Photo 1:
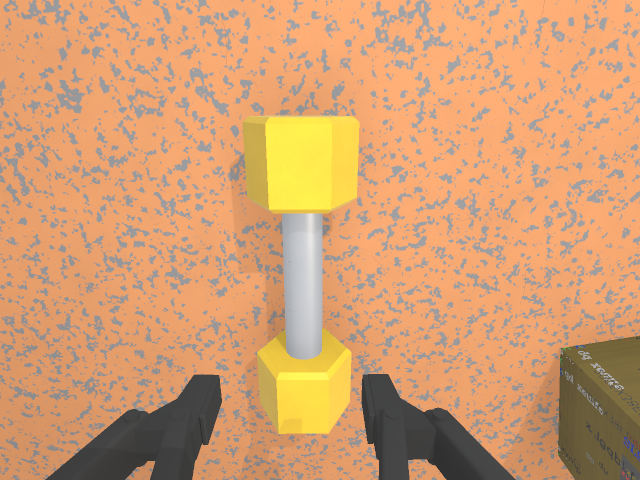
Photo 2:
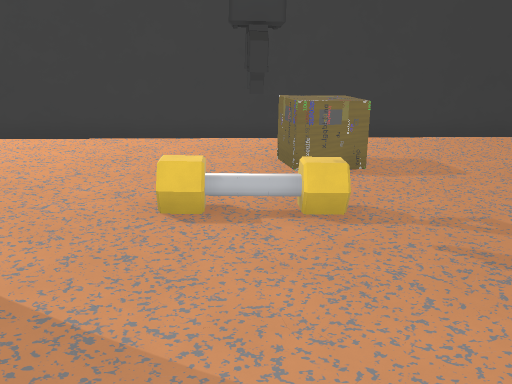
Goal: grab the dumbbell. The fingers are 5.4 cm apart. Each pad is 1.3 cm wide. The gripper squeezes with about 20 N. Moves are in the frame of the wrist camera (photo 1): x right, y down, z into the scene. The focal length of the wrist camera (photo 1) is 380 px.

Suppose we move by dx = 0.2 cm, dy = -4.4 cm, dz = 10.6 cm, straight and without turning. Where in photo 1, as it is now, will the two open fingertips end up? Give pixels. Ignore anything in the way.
(266, 258) and (347, 258)

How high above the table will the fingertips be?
1.0 cm

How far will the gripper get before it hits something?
All the way

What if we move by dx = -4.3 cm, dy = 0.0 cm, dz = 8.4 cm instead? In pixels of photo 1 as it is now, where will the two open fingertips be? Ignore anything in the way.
(185, 334) and (274, 333)

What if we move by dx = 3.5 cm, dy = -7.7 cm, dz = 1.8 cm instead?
(313, 193) and (438, 193)

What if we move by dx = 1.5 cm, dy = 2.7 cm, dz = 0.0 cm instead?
(259, 458) and (400, 458)
